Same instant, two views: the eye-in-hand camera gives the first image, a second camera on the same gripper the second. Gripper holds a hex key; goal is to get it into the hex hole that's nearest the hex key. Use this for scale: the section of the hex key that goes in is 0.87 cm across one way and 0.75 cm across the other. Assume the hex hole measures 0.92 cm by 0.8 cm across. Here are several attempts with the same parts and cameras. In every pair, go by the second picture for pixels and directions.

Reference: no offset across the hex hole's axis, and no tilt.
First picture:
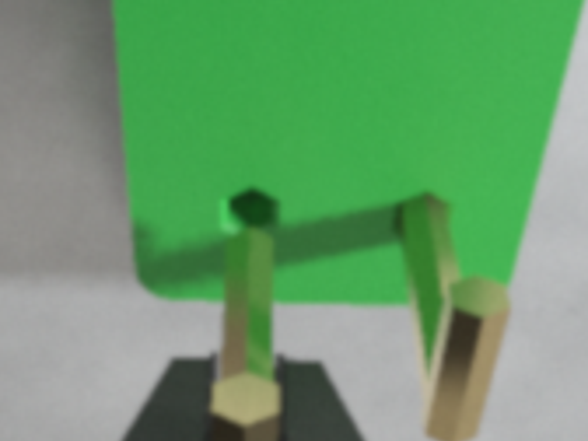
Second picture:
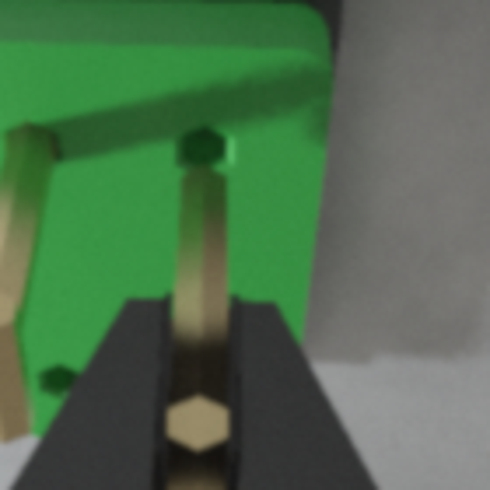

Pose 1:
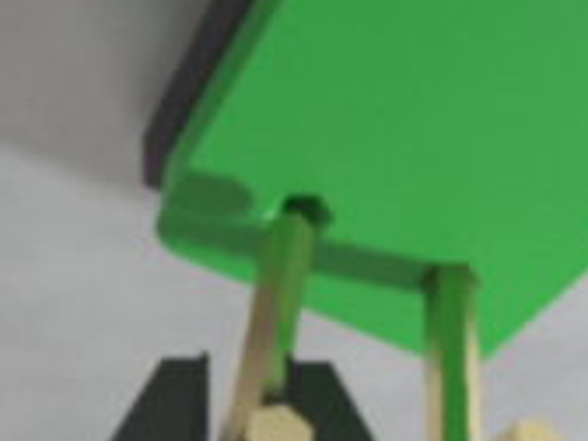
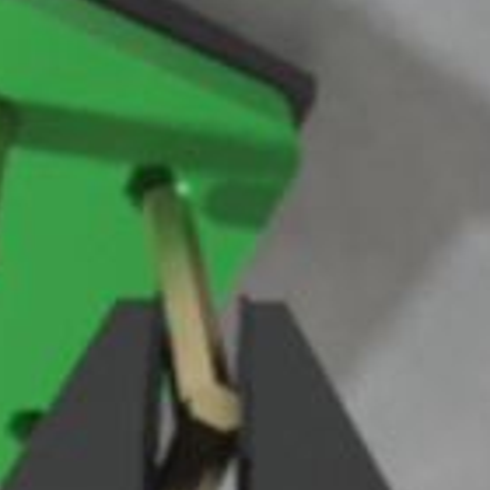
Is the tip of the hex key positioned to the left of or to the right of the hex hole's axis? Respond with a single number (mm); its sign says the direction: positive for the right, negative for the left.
1.6

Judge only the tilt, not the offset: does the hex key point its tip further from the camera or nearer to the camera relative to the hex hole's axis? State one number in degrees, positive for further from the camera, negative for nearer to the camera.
-2

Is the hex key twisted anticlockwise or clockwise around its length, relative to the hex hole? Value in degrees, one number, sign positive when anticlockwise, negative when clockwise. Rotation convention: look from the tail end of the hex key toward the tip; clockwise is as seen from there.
10
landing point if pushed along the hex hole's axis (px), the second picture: (164, 193)

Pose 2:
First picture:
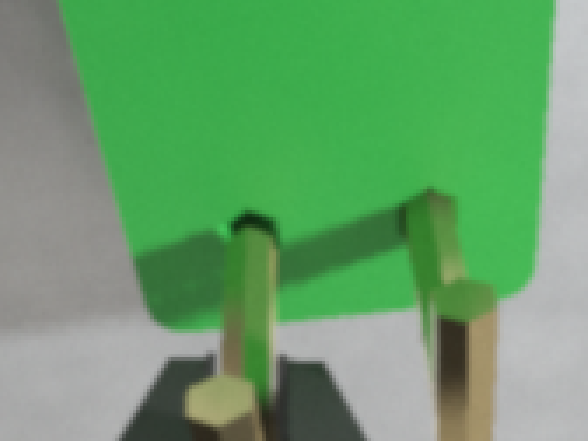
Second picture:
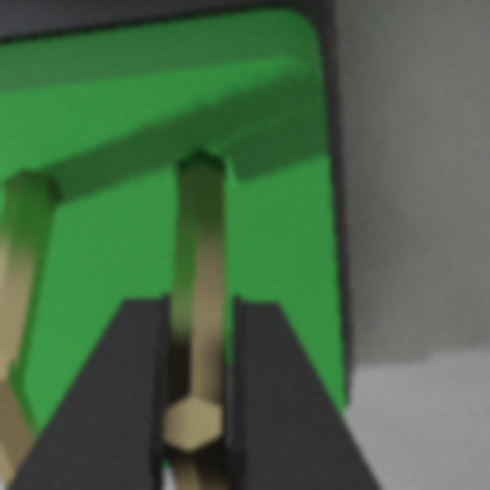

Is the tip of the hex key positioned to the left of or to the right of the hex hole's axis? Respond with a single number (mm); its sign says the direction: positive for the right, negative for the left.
-0.1

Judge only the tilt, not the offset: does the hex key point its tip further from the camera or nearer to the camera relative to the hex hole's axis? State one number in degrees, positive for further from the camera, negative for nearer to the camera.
0

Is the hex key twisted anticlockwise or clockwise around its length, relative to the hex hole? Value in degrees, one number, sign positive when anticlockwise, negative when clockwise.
0
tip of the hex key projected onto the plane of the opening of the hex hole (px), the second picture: (202, 174)

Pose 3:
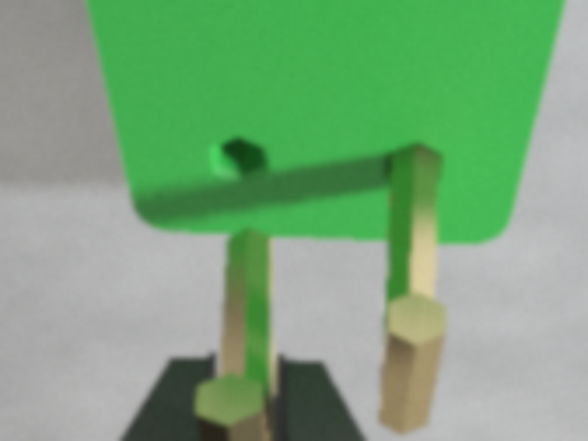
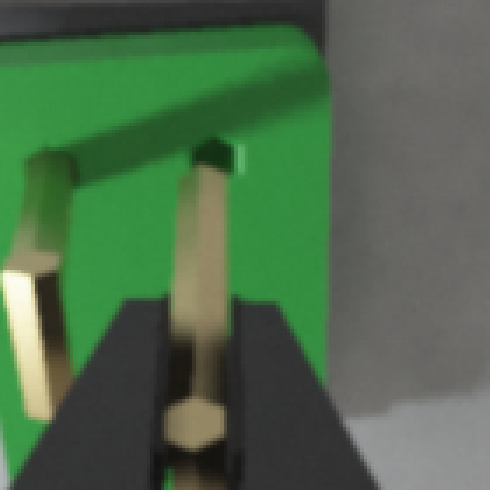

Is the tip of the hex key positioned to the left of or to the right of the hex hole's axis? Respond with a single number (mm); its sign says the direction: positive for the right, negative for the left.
-2.9

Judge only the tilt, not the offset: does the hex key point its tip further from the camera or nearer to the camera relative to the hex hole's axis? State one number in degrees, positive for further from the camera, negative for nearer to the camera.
-13

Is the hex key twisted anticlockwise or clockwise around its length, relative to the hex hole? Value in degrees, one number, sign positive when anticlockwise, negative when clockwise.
2
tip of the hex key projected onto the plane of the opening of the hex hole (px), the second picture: (196, 150)

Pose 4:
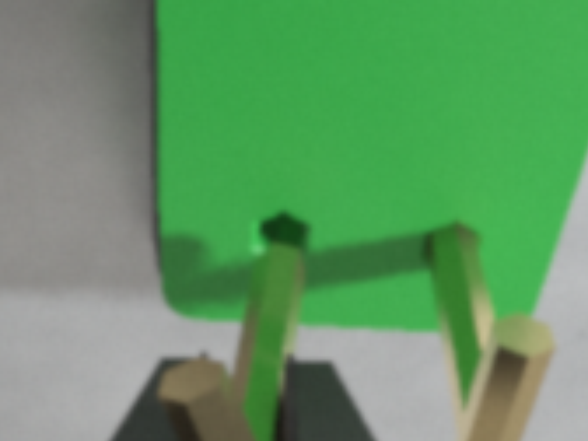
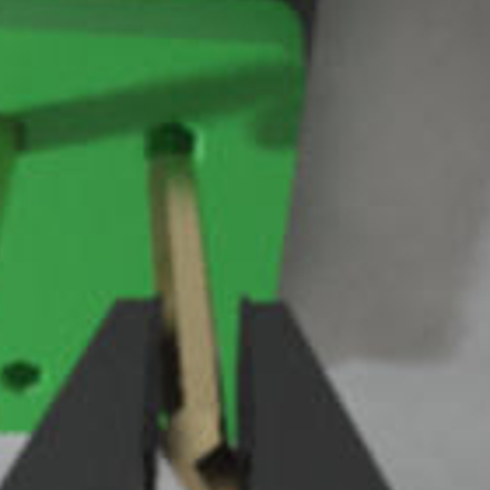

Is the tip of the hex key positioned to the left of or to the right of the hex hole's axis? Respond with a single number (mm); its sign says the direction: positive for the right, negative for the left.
0.1

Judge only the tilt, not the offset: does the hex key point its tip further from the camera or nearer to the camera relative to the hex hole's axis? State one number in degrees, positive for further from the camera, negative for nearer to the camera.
-5

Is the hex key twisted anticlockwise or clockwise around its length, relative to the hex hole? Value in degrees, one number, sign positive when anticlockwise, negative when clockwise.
21
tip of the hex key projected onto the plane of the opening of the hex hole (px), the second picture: (173, 146)

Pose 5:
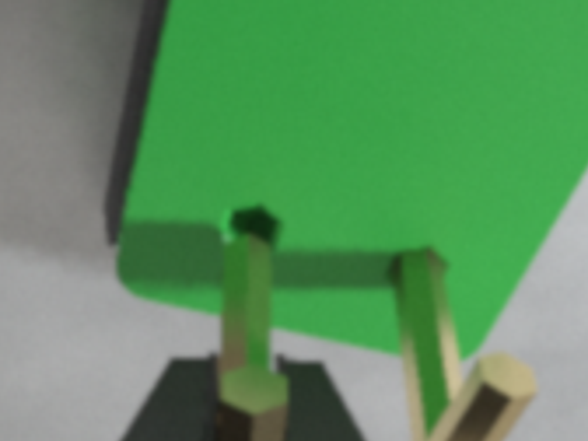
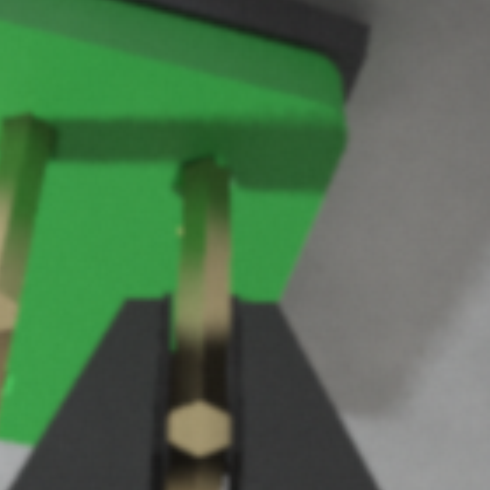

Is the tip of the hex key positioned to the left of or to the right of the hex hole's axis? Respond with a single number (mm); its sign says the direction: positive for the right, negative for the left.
0.7

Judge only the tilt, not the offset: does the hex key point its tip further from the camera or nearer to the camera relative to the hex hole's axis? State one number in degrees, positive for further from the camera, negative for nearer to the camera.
-3

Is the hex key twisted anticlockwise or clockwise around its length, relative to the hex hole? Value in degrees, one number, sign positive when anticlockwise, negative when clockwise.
11
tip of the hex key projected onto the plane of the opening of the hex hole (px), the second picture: (207, 168)
